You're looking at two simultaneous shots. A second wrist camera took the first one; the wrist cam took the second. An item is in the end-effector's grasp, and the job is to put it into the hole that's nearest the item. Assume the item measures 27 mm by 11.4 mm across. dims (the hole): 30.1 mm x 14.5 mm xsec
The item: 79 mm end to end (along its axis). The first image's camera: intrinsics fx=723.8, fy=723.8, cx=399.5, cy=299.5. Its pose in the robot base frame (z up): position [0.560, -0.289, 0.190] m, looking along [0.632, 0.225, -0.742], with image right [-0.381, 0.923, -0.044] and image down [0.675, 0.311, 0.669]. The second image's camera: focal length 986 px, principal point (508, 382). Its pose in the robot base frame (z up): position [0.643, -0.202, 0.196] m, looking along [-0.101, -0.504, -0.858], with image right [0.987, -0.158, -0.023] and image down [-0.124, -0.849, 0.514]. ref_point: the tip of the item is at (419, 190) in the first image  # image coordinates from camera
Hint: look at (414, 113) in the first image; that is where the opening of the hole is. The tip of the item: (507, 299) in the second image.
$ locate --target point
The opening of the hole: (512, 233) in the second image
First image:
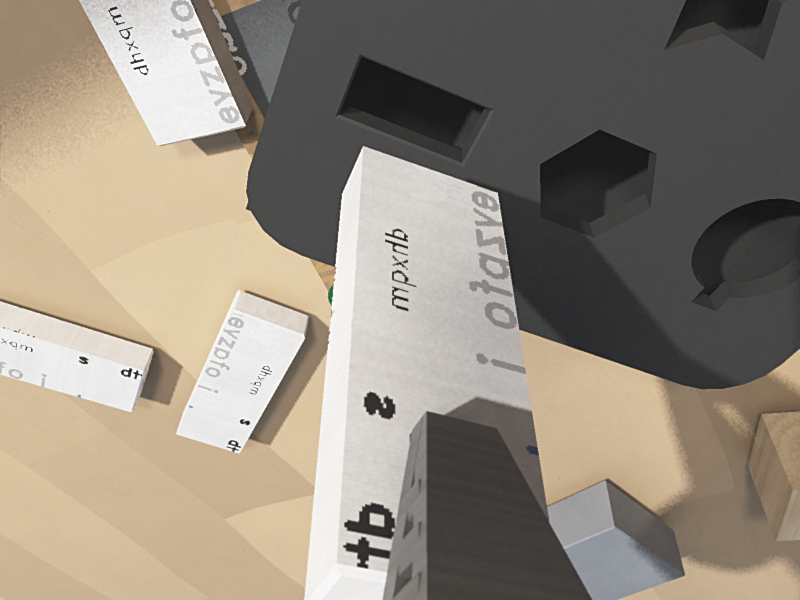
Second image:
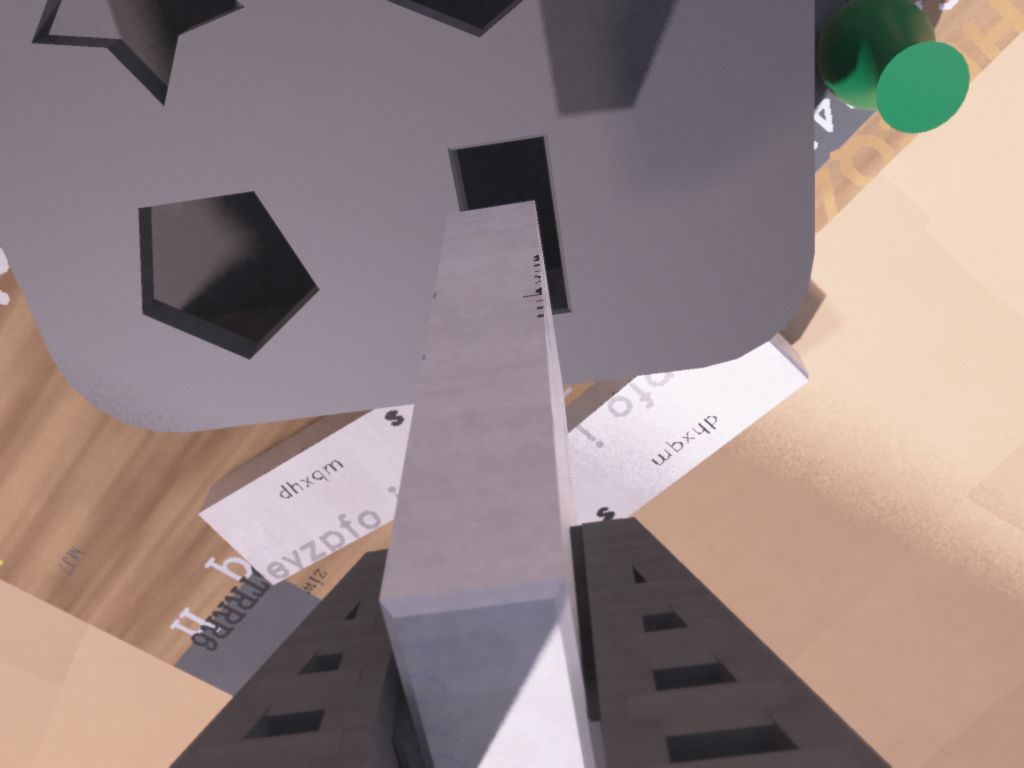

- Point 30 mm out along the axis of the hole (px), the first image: (409, 190)
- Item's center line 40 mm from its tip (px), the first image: (424, 350)
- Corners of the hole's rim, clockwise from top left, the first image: (361, 57), (491, 111), (462, 164), (338, 116)
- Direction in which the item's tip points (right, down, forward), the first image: [0.00, -0.71, 0.71]
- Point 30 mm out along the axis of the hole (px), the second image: (508, 317)
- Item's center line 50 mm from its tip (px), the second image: (507, 507)
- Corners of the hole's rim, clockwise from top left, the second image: (451, 151), (543, 137), (568, 309), (484, 320)
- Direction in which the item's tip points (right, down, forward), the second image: [0.00, -0.46, 0.89]
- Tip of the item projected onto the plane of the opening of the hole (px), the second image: (511, 221)
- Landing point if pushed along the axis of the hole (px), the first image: (422, 117)
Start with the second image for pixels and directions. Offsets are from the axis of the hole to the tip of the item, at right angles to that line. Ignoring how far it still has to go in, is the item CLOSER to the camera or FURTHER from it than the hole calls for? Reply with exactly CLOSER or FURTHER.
CLOSER
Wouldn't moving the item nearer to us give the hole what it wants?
No
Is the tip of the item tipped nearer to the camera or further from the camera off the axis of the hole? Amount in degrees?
Further, 3.8°
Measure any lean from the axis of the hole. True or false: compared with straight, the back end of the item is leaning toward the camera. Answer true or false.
true
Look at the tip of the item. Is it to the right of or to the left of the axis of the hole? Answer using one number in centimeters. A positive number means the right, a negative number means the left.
-0.03
